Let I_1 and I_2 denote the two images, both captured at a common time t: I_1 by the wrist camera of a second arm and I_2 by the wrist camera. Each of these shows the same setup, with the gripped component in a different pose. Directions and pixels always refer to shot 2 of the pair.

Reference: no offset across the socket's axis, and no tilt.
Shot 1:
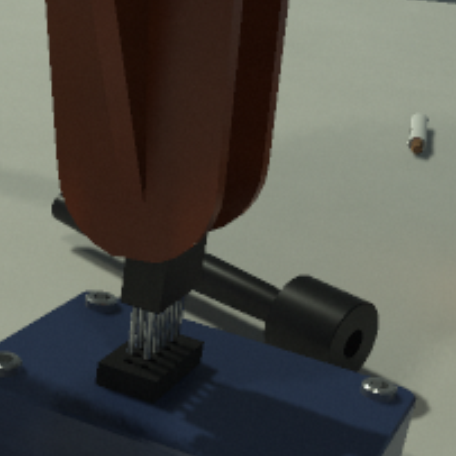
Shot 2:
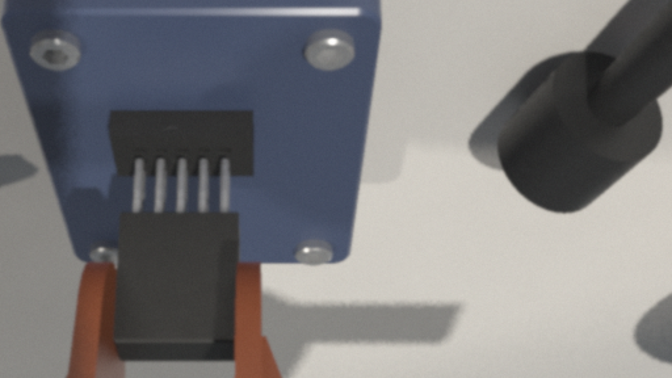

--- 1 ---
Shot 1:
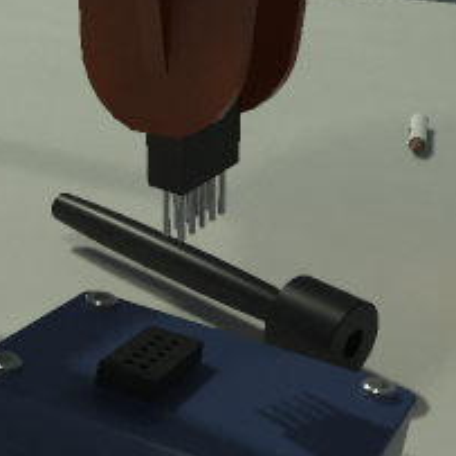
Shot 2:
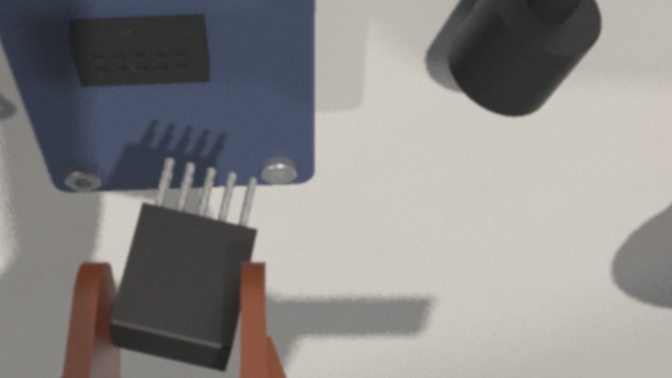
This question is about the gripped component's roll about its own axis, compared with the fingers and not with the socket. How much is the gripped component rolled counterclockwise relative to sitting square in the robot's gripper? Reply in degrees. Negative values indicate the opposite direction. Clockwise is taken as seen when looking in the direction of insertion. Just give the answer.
-9
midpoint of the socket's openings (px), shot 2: (140, 62)
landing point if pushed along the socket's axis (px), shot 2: (210, 60)
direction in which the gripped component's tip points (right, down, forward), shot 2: [0.17, -0.86, 0.48]
